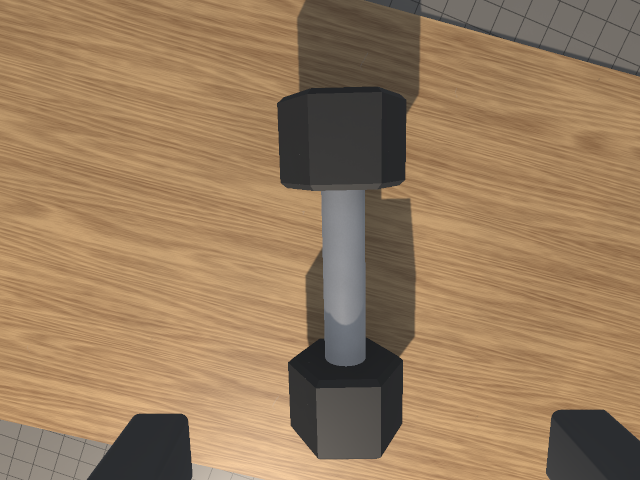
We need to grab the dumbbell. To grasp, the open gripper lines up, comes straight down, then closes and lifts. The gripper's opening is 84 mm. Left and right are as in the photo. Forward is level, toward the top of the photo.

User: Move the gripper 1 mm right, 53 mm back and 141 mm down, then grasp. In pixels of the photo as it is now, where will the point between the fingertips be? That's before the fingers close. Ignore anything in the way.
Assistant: (343, 365)

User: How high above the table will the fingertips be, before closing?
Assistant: 32 mm

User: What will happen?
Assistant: It slips out of the fingers as they lift.

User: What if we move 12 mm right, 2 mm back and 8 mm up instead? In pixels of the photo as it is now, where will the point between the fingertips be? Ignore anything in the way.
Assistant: (424, 475)

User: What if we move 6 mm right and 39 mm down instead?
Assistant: (375, 364)
